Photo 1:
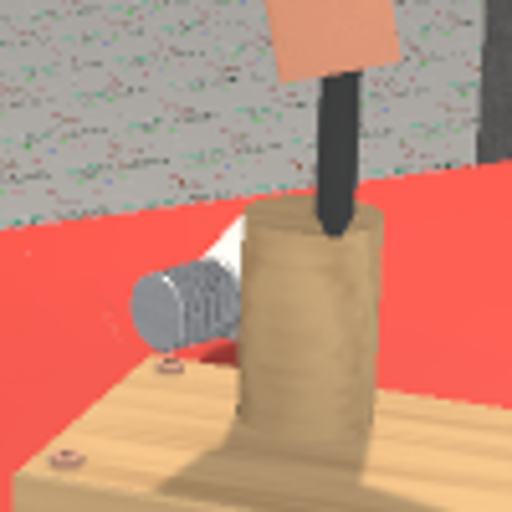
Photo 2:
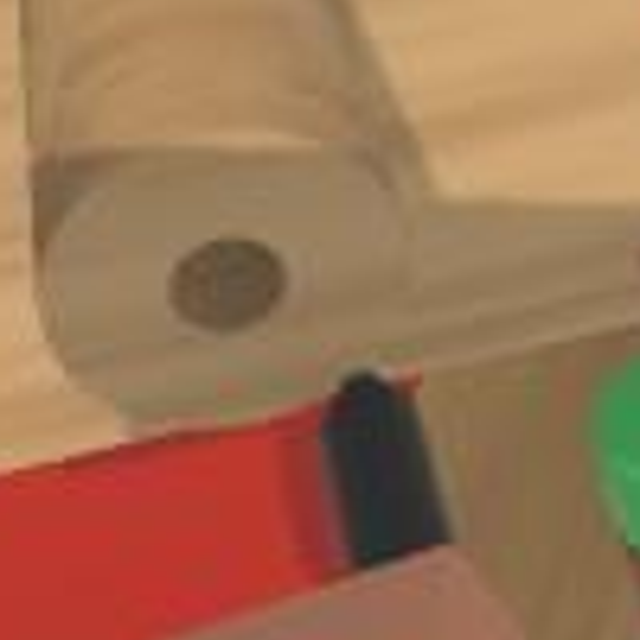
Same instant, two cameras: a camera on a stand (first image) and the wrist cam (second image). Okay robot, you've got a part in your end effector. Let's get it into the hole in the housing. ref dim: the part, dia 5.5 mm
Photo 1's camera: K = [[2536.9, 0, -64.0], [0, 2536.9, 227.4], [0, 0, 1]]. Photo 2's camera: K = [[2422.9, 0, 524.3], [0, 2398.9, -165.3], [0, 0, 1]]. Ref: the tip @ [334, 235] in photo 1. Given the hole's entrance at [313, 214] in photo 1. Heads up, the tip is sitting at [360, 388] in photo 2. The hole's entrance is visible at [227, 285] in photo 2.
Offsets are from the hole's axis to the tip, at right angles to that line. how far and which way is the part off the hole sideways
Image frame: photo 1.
2.9 mm right

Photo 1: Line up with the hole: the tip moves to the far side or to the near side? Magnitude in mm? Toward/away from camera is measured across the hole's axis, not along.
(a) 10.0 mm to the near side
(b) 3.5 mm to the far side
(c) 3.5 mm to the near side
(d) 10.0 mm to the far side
d

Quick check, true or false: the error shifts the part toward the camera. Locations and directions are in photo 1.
True

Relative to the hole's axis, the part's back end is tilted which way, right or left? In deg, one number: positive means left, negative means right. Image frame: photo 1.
0
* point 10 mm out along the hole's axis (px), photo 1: [316, 144]
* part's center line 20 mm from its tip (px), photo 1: [340, 90]
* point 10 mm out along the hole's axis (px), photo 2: [250, 413]
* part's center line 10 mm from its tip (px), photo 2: [391, 519]
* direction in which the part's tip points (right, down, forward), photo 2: [-0.21, -0.46, 0.86]
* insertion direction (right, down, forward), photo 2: [-0.21, -0.46, 0.86]
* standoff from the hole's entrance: 0.1 mm
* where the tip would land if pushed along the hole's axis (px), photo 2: [360, 386]
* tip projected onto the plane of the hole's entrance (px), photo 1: [334, 236]
